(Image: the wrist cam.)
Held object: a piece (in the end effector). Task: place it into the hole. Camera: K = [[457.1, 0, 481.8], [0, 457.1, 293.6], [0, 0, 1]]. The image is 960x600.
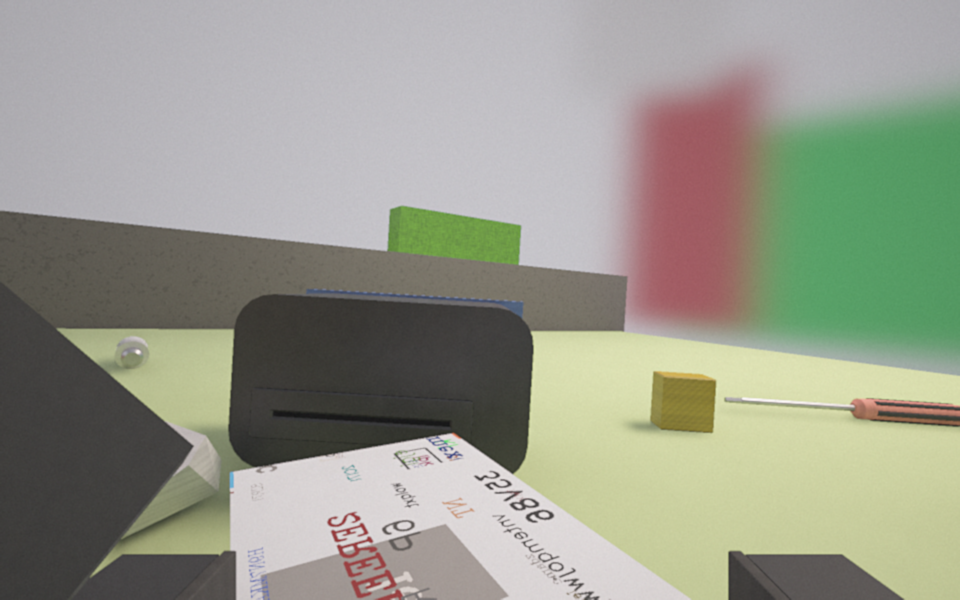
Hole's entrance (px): (360, 419)
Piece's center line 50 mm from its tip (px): (433, 562)
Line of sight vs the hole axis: 21°
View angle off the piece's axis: 24°
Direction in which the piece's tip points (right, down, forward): [-0.48, -0.03, 0.87]
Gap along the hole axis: 2.70 cm
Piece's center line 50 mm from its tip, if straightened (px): (253, 578)
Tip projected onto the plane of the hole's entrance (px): (379, 421)

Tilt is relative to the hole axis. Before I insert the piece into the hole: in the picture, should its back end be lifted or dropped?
Lifted

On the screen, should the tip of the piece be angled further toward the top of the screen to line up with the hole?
No

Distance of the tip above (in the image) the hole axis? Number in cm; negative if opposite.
-0.05

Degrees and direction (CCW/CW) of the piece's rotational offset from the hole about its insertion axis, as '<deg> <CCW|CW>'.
3 CCW

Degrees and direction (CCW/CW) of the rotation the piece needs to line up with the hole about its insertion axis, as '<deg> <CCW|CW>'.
3 CW

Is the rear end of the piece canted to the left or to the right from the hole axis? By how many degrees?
Right, 29°
